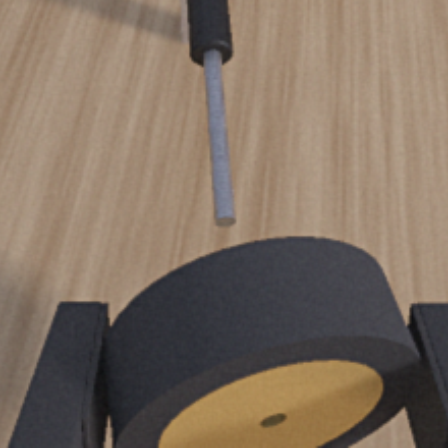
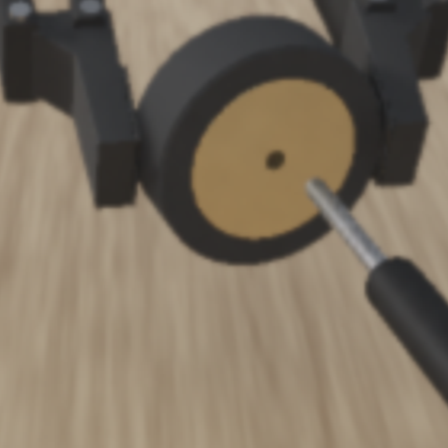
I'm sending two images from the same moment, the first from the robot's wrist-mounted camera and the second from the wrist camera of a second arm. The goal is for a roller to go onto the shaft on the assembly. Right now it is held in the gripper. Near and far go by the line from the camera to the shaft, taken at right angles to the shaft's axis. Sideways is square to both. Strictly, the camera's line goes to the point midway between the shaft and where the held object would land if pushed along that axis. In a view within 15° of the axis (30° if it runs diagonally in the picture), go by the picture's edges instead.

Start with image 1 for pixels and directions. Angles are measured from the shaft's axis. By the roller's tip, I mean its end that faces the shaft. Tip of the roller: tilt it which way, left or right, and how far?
9° to the right

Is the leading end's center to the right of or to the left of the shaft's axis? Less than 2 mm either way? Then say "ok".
right

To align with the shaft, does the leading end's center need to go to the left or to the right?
left

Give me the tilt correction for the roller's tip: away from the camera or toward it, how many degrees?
Toward the camera, 6°

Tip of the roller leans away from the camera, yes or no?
Yes

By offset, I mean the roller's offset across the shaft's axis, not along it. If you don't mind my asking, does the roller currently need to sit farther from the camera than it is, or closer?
closer

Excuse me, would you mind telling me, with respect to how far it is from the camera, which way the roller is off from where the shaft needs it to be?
Too far from the camera
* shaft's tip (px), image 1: [225, 222]
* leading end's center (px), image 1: [247, 319]
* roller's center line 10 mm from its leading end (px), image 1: [262, 377]
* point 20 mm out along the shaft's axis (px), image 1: [234, 330]
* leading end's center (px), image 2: [275, 160]
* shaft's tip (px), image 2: [315, 187]
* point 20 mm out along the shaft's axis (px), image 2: [284, 149]
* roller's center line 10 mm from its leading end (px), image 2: [255, 138]
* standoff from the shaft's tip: 17.8 mm
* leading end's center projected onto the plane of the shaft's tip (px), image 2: [302, 195]
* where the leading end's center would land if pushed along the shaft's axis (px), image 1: [238, 224]
